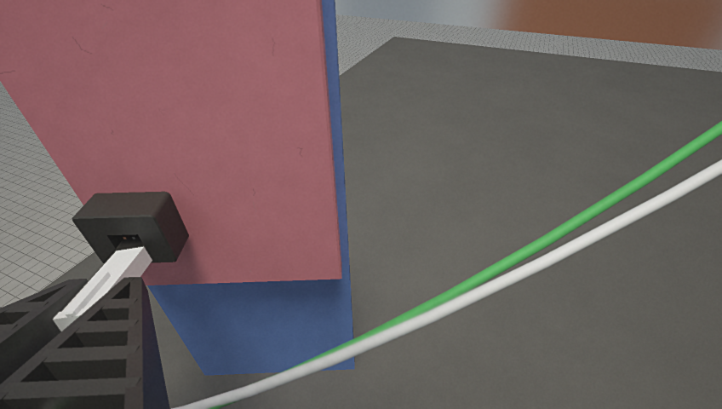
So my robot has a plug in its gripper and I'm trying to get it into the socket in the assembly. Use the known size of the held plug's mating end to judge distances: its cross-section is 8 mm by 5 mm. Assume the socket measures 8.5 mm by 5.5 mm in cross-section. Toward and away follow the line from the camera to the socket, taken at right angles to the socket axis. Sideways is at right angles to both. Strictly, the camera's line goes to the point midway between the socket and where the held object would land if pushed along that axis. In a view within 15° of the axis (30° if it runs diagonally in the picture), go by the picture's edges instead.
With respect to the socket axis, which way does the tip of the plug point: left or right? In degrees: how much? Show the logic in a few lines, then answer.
Tip at (135, 255)
10 mm back along its center line: (114, 280)
If it were straight, that would be at (116, 283)
The difference has a component of 3.9 px left
At about 4.37 px/mm, that's 3.9 / 4.37 = 0.9 mm
Its tail end leans asin(0.9 / 10) = 5° that way, so its tip points right
Answer: right, 5 degrees
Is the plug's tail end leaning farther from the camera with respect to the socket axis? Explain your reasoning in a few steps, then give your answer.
Tip at (135, 255)
10 mm back along its center line: (114, 280)
If it were straight, that would be at (116, 283)
The difference has a component of 2.4 px closer to the camera
At about 2.3 px/mm, that's 2.4 / 2.3 = 1.0 mm
Its tail end leans asin(1.0 / 10) = 6° that way, so its tip points farther from the camera
Answer: no
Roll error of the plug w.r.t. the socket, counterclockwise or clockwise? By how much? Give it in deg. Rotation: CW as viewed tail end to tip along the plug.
counterclockwise, 8 degrees
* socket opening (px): (126, 241)
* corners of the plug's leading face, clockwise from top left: (117, 250), (144, 246), (152, 259), (126, 263)
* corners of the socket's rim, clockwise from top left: (106, 235), (137, 234), (145, 248), (115, 249)
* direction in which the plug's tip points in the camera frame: [-0.04, -0.52, 0.86]
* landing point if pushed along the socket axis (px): (139, 248)
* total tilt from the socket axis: 8 degrees
